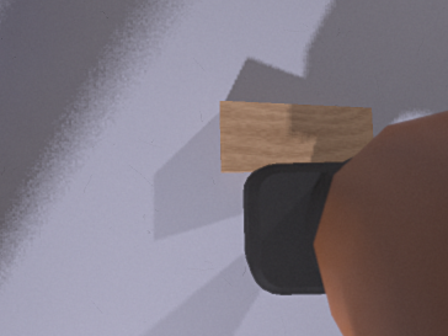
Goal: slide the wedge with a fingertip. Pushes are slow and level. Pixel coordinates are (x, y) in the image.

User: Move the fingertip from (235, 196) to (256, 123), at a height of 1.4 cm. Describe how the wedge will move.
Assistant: It slides, and turns clockwise by about 25° (seen from above).
